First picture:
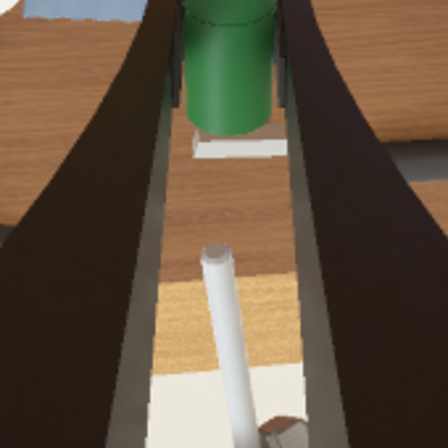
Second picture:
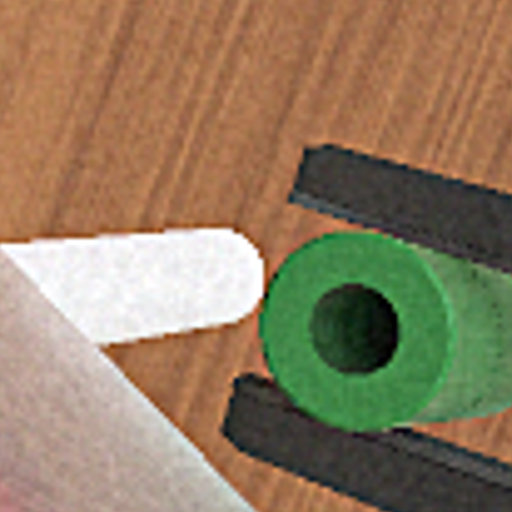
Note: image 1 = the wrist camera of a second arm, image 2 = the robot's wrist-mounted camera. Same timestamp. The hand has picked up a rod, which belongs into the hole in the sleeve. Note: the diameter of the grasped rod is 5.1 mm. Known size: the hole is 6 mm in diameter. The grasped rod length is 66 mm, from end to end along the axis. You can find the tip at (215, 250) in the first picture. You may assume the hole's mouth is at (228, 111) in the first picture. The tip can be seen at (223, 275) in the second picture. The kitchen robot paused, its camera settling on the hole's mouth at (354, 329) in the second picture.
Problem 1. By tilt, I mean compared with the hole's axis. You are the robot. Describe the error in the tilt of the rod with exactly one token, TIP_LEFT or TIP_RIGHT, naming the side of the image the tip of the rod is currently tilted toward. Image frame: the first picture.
TIP_LEFT

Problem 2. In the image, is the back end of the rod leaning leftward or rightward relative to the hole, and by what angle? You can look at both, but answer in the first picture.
Rightward, 6°

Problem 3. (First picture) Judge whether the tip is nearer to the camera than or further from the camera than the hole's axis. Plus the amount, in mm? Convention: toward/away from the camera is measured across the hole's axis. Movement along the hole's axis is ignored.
further, 1 mm

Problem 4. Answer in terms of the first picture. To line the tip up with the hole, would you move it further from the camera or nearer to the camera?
nearer

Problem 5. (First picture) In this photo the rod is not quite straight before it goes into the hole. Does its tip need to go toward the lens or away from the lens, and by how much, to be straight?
Away from the lens, 4°

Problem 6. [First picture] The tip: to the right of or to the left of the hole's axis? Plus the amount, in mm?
left, 2 mm

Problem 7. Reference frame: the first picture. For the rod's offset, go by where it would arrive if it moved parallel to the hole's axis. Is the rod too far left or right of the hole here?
left

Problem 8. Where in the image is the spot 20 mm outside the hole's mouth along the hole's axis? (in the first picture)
(228, 214)

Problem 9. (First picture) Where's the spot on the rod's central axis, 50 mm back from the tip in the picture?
(246, 440)

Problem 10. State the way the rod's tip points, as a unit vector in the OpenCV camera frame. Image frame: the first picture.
[-0.09, -0.84, -0.54]

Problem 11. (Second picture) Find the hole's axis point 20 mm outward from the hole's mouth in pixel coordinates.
(278, 323)

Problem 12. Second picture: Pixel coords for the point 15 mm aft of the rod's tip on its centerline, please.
(110, 289)

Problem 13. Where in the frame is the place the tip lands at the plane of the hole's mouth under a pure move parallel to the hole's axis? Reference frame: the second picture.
(341, 291)

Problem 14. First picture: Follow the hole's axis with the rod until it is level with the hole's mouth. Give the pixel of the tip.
(215, 105)
